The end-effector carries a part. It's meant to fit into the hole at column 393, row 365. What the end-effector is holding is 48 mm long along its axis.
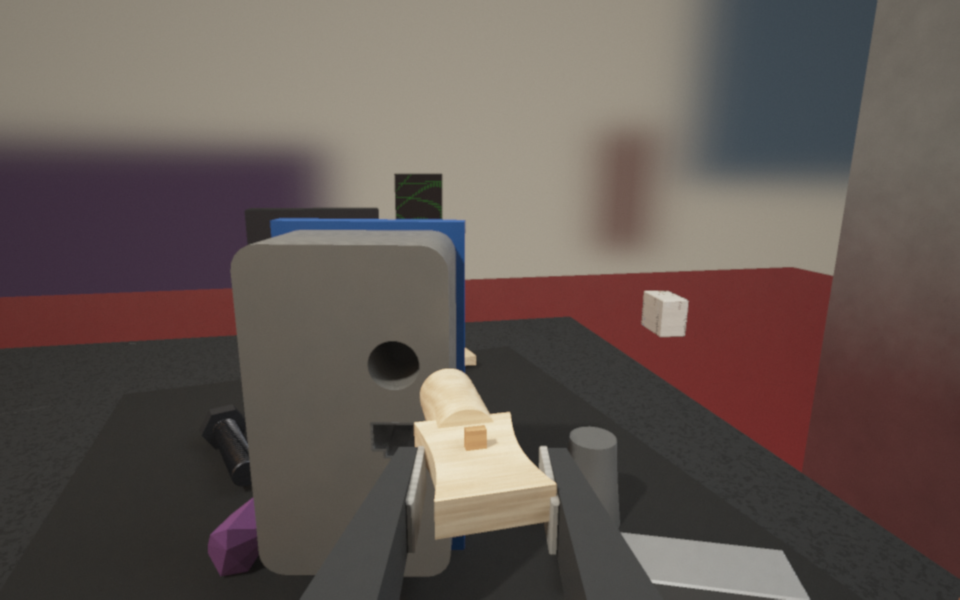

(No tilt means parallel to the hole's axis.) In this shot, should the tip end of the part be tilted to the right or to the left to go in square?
It should be tilted to the right.
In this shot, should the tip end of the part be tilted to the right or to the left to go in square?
It should be tilted to the right.
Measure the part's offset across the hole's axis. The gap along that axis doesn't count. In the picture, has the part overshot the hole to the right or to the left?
It has overshot to the right.
